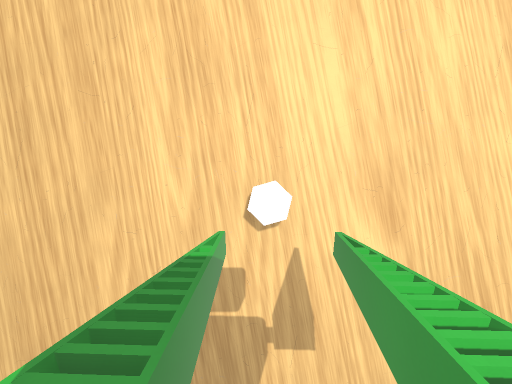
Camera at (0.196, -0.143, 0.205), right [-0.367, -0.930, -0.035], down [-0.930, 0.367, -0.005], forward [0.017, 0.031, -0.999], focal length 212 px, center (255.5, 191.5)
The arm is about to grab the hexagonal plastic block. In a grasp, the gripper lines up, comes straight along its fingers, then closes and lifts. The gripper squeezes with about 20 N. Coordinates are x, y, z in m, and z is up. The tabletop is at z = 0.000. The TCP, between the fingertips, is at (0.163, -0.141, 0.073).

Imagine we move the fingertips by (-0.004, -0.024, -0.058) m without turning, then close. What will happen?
A finger hits the hexagonal plastic block on the way in.
